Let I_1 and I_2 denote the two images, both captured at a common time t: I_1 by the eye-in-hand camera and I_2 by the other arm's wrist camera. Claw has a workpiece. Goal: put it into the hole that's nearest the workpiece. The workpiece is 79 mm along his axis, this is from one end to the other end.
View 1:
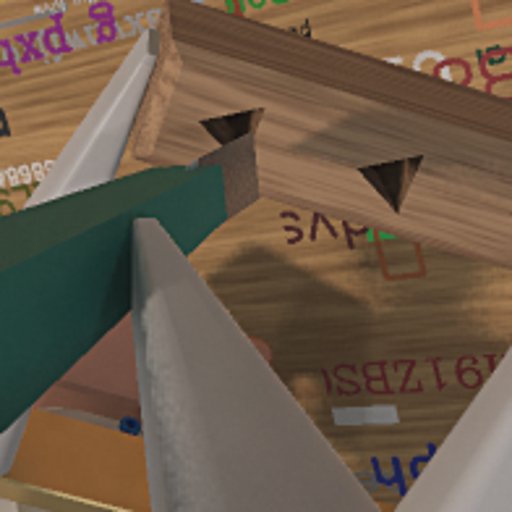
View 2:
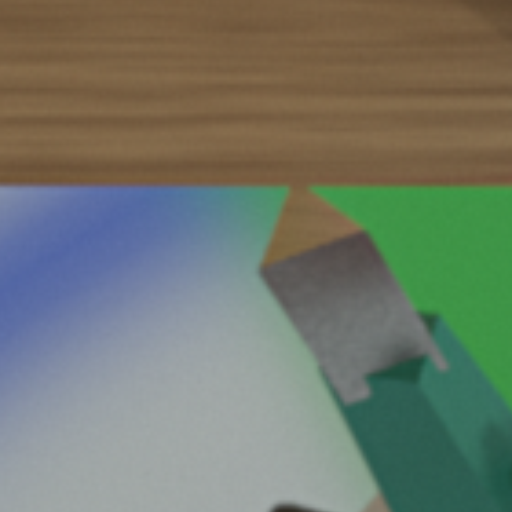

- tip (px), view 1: [238, 164]
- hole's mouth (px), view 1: [235, 132]
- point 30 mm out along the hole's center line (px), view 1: [254, 213]
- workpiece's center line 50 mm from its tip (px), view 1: [68, 260]
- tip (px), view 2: [305, 224]
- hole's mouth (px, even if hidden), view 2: [314, 114]
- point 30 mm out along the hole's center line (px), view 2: [280, 351]
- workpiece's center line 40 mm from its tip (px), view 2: [459, 472]
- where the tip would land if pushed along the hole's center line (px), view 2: [320, 118]
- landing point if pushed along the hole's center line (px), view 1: [231, 134]
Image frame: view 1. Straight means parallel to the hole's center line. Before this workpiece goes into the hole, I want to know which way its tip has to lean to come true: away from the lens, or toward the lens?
Toward the lens
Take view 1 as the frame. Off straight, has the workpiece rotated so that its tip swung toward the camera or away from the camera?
Away from the camera
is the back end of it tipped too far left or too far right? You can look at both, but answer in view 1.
left
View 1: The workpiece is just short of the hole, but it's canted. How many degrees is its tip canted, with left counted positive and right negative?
-23°
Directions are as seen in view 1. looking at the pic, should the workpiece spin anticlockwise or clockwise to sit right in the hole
clockwise
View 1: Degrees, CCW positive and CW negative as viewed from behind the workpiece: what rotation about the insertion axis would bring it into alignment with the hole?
-27°
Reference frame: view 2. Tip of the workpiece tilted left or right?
Left
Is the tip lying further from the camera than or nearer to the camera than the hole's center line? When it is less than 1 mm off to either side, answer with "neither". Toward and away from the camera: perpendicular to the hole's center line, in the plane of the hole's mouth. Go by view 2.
neither
